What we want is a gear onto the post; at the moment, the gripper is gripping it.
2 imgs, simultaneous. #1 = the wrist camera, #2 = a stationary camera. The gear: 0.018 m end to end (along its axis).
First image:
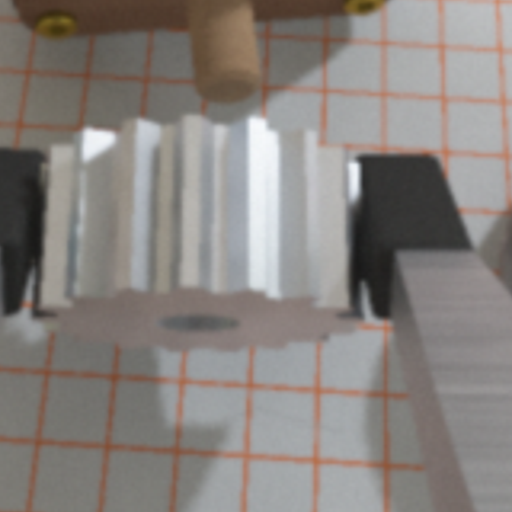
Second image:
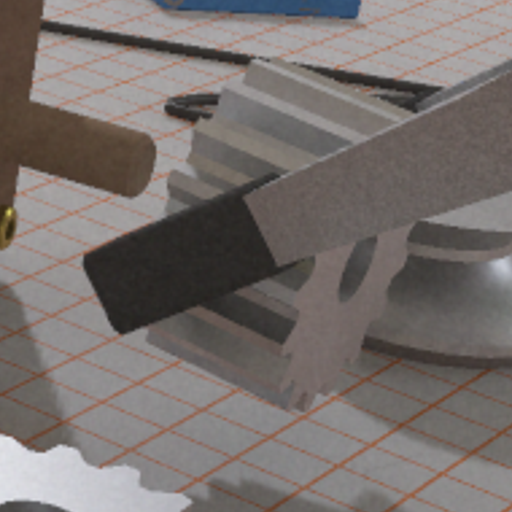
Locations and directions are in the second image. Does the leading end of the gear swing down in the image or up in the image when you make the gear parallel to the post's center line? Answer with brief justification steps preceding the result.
Leading end at (215, 200)
10 mm back along its center line: (293, 235)
If it were straight, that would be at (298, 225)
The difference has a component of 11.8 px down in the image
At about 8.52 px/mm, that's 11.8 / 8.52 = 1.4 mm
Its back end leans asin(1.4 / 10) = 8° that way, so its leading end points up in the image
So: Down
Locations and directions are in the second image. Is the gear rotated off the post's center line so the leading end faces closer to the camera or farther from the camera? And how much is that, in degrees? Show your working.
If it were straight, the gear would be seen about 76° from end-on
It's seen about 72° from end-on
Its back end leans 76 - 72 = 4° closer to the camera, so its leading end points farther from the camera
So: Farther, 4°
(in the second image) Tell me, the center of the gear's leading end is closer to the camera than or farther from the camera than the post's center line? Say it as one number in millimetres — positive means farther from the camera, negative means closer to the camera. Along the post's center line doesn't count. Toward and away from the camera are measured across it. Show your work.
The second image: leading end at (215, 200), post at (146, 168)
The first image: leading end at (200, 170), post at (229, 92)
Let g be the gap along the axis, d the offset away from the second image's camera, and s the offset downward in the second image
s ≈ 1.5 mm
In the second image it looks 8.7 mm out along the axis: 0.96 g + 0.27 d = 8.7
In the first image it looks -4.5 mm across the axis (right is positive): 0.91 d - 0.41 s = -4.5
Solving: g = 10.3 mm, d = -4.3 mm
So: -4.3
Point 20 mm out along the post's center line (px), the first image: (247, 244)
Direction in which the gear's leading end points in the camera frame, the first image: [0.01, -0.91, 0.41]
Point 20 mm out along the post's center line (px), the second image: (307, 214)
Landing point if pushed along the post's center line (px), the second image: (133, 176)
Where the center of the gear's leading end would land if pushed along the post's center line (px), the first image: (192, 94)
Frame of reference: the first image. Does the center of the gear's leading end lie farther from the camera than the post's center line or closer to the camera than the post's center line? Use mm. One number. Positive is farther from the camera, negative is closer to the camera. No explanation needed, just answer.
-0.4
